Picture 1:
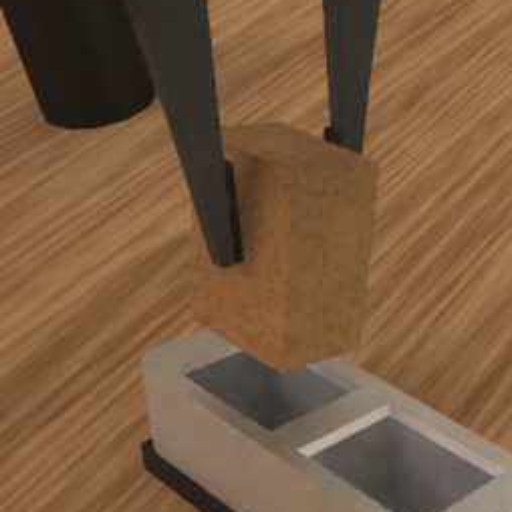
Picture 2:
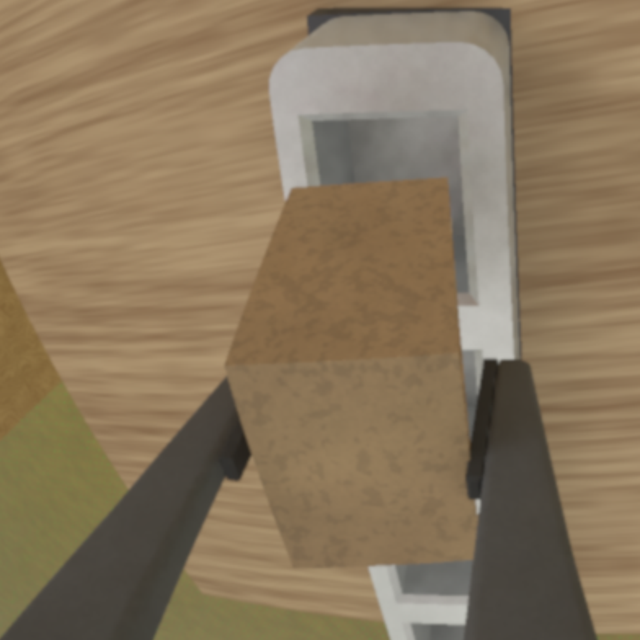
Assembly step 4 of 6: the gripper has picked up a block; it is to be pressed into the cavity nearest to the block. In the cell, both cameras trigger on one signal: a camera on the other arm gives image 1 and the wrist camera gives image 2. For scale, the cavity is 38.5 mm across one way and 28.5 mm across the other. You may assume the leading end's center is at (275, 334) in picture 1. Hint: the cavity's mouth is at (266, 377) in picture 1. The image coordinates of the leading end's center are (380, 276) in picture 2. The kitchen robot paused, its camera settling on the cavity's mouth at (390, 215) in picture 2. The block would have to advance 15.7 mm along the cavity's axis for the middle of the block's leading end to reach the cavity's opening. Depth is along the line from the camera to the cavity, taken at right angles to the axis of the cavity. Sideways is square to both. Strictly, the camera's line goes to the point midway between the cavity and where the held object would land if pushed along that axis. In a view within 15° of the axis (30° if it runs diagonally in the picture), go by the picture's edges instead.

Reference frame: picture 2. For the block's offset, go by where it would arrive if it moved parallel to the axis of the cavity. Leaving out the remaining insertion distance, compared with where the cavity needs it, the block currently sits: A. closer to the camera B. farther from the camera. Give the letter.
B

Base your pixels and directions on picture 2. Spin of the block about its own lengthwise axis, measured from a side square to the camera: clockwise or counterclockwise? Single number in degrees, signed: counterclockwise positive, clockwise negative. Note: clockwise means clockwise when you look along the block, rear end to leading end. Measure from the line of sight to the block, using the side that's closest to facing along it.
12

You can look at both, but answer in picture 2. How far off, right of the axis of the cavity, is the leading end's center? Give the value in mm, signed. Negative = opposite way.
2
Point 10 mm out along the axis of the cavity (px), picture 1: (264, 346)
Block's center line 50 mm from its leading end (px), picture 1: (286, 146)
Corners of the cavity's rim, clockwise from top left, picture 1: (182, 368), (263, 335), (351, 387), (270, 425)
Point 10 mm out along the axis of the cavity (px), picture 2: (381, 239)
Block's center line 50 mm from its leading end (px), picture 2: (364, 476)
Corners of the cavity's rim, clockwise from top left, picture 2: (309, 124), (457, 120), (468, 298), (334, 298)
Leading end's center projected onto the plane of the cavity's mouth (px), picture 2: (394, 236)
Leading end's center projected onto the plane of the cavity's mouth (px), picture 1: (278, 384)

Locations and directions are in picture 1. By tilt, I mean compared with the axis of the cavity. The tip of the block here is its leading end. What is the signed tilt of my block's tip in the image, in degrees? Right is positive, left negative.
-6°

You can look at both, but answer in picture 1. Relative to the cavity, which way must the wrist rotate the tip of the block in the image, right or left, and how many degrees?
Right, 6 degrees
